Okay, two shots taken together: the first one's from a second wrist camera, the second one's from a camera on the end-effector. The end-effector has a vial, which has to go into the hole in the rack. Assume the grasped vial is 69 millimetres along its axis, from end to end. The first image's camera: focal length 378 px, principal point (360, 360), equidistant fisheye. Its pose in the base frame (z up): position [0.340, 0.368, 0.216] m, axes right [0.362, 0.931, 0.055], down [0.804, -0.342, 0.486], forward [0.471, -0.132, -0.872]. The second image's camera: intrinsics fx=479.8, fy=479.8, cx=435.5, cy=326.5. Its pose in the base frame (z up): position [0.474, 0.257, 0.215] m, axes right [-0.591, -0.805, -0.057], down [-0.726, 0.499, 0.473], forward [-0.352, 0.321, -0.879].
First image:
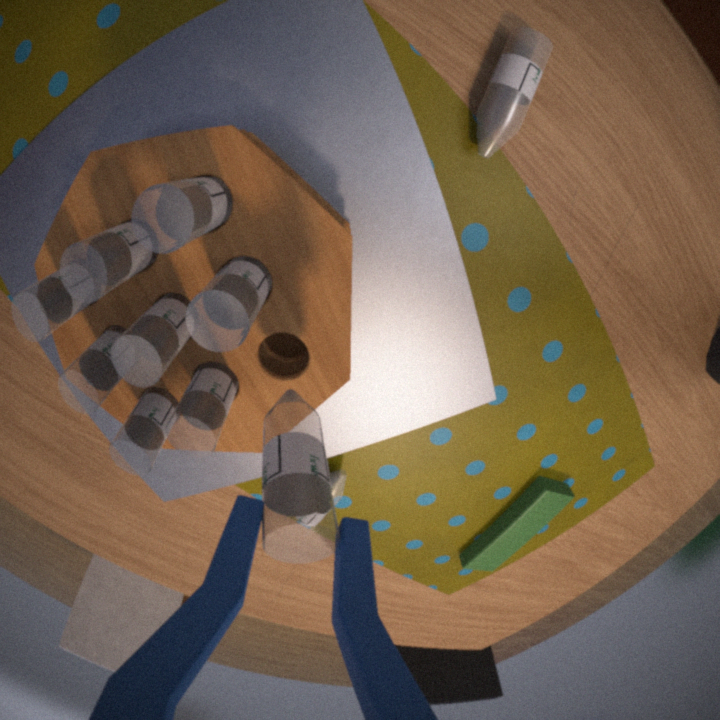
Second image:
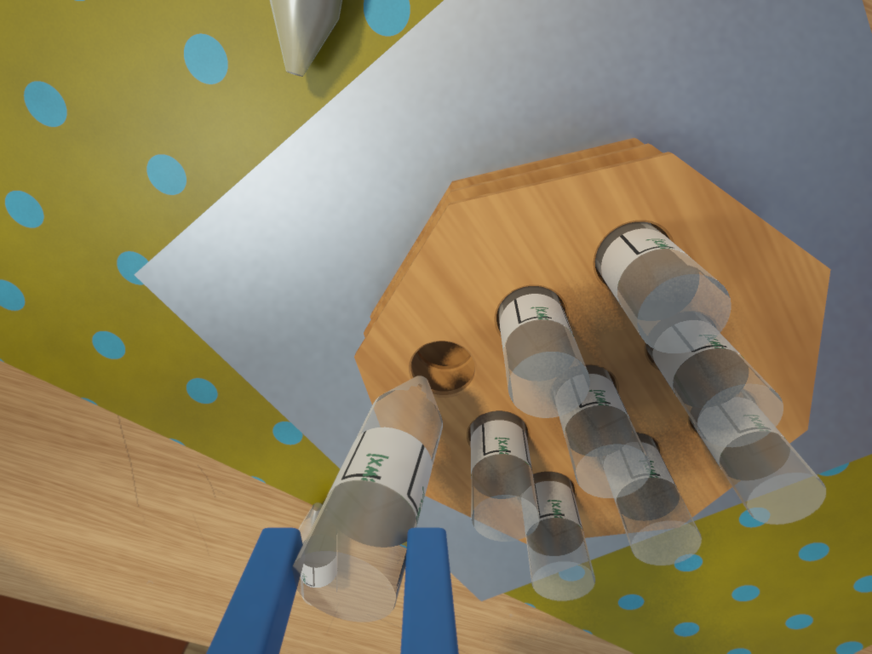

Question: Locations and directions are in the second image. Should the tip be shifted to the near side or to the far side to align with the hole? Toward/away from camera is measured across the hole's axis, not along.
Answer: far side

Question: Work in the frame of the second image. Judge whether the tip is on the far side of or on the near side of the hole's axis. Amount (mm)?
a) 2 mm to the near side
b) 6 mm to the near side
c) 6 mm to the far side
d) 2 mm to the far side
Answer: b

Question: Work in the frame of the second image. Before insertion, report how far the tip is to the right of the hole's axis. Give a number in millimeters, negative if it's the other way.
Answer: -7

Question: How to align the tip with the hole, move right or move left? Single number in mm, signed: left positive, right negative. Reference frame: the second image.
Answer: -7

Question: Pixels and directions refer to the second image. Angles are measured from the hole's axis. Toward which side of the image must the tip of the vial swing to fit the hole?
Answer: Left

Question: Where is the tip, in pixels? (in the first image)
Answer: (290, 394)

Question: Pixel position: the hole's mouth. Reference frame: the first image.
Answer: (282, 357)

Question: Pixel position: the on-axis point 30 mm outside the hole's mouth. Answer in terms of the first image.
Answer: (273, 397)

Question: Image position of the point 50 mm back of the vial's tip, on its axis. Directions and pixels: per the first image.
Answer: (296, 491)

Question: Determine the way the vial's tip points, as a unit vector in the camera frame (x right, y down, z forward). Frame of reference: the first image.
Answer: [-0.18, -0.51, 0.84]

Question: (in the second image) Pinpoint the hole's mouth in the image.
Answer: (442, 370)

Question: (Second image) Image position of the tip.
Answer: (420, 382)

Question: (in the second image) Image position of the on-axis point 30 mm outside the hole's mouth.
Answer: (438, 425)

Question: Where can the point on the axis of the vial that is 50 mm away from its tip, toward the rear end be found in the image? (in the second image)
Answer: (373, 508)

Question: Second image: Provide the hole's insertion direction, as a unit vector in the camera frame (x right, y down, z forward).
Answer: [0.06, -0.47, 0.88]

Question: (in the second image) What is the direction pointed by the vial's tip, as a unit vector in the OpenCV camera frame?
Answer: [0.19, -0.46, 0.87]

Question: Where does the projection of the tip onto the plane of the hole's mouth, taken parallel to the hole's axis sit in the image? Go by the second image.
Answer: (424, 354)

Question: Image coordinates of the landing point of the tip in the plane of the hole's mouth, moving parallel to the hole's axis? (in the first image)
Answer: (294, 372)

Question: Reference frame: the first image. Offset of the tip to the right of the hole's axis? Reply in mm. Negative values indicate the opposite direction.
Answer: +6

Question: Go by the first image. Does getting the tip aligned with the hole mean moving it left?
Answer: yes

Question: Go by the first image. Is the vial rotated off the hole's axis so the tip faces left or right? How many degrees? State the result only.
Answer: left, 7°

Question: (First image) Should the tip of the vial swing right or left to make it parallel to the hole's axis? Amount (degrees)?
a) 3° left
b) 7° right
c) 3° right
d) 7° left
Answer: b
